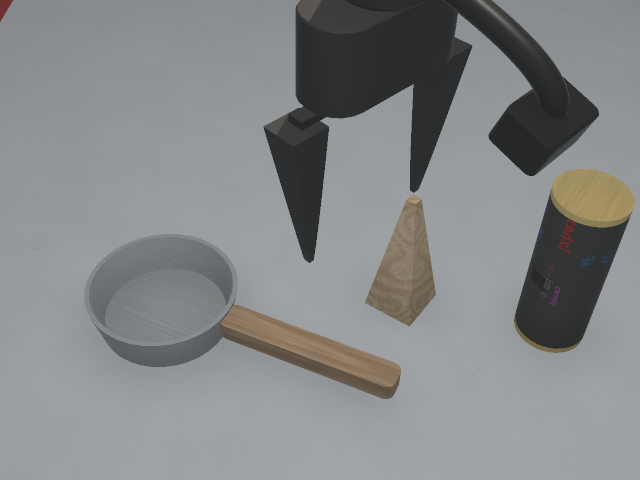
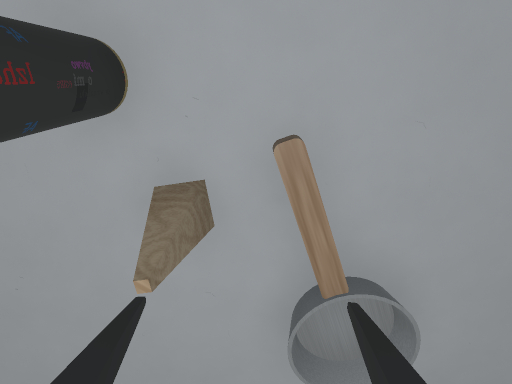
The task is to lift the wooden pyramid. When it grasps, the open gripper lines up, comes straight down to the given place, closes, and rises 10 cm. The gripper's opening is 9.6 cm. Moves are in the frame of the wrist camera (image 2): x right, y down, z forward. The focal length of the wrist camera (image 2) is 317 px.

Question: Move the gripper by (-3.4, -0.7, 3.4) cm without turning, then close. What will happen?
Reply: It slips out as the fingers close.

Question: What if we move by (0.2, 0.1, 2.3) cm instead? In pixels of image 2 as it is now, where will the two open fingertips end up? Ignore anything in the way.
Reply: (164, 286) and (339, 291)

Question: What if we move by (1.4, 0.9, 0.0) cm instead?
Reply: (175, 318) and (376, 324)

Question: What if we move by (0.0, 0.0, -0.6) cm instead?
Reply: (141, 303) and (351, 309)

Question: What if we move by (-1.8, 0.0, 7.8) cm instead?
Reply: (157, 262) and (290, 266)
